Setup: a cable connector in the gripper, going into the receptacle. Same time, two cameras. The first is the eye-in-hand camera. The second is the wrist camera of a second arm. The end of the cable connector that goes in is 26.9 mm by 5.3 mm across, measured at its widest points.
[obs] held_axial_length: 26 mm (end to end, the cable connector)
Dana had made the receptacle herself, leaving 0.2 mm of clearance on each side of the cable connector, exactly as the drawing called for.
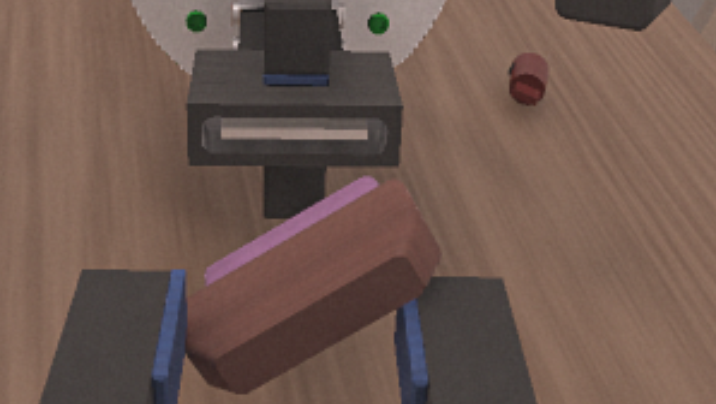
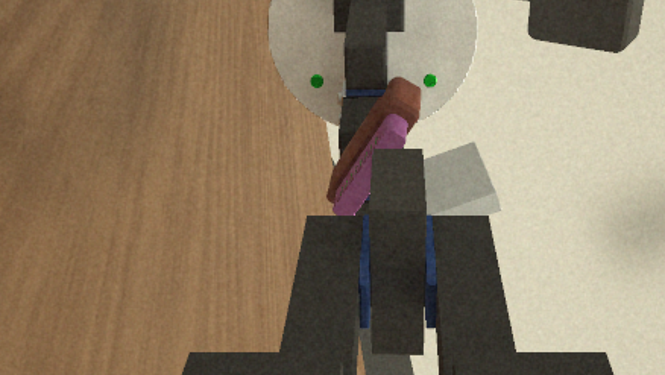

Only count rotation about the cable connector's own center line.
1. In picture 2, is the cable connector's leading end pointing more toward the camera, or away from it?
Toward

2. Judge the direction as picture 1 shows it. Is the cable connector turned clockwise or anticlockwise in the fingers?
Anticlockwise
